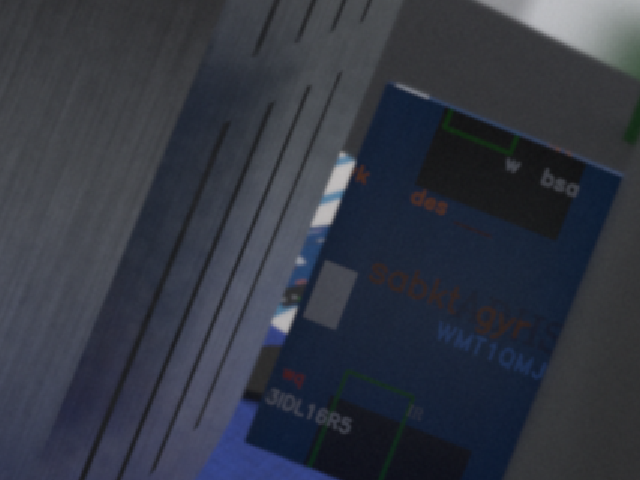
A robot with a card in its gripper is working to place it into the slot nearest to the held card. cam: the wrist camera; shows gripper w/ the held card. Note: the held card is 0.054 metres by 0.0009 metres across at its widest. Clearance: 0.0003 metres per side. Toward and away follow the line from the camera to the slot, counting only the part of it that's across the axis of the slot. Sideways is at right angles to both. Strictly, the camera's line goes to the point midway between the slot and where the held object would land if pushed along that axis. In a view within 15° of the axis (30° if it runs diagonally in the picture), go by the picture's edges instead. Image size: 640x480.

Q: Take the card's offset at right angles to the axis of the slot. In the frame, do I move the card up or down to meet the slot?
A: down

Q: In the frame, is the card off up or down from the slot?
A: up

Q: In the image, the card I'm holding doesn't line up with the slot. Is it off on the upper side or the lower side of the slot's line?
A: upper

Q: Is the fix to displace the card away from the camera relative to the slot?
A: Yes

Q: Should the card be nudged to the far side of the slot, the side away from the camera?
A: Yes
